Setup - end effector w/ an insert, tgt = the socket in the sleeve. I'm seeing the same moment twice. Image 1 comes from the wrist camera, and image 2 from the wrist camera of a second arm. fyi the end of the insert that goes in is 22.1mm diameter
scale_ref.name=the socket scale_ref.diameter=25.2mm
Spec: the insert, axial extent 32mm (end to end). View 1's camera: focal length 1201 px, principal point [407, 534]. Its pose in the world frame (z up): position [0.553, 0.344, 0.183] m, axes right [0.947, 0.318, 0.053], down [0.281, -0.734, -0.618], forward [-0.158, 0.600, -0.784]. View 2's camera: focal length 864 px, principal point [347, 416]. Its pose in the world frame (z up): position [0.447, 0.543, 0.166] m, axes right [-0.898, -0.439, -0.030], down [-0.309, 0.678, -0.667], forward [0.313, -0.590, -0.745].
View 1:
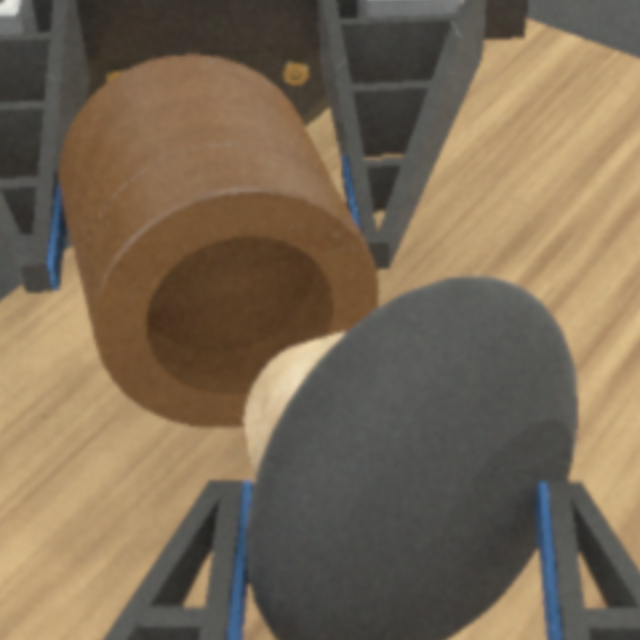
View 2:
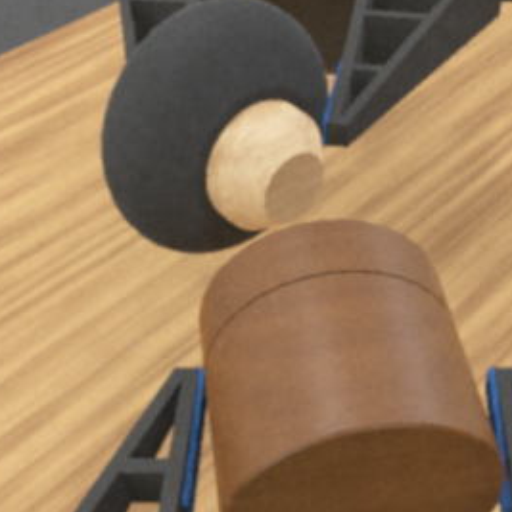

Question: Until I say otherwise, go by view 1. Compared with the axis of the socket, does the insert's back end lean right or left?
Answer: Right

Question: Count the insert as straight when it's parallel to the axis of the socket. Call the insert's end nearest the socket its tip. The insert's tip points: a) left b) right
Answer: a

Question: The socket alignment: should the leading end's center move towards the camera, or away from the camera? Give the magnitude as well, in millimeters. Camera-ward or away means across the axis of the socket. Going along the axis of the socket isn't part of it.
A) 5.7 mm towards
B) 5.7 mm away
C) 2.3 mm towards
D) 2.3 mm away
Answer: B

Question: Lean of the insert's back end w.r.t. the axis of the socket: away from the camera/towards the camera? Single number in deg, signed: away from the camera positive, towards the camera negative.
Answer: 8

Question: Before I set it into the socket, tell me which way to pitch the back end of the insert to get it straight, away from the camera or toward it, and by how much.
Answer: Toward the camera by 8°

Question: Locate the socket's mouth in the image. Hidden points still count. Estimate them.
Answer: [241, 319]

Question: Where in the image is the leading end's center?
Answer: [285, 396]

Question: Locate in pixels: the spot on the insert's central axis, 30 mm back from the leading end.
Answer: [487, 523]

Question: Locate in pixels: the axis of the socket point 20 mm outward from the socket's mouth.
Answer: [277, 415]

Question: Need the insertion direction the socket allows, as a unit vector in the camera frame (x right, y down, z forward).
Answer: [-0.31, -0.70, 0.64]

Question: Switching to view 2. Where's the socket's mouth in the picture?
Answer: [321, 313]

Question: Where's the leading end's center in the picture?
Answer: [294, 188]

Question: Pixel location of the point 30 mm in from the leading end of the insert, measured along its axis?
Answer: [191, 112]

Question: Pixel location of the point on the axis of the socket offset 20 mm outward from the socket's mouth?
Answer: [302, 230]

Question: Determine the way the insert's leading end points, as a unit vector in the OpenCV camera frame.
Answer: [0.66, 0.59, -0.46]

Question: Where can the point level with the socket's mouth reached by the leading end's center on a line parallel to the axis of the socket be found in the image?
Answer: [317, 286]

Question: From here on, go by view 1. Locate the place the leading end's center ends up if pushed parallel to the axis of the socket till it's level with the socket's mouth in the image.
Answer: [241, 281]
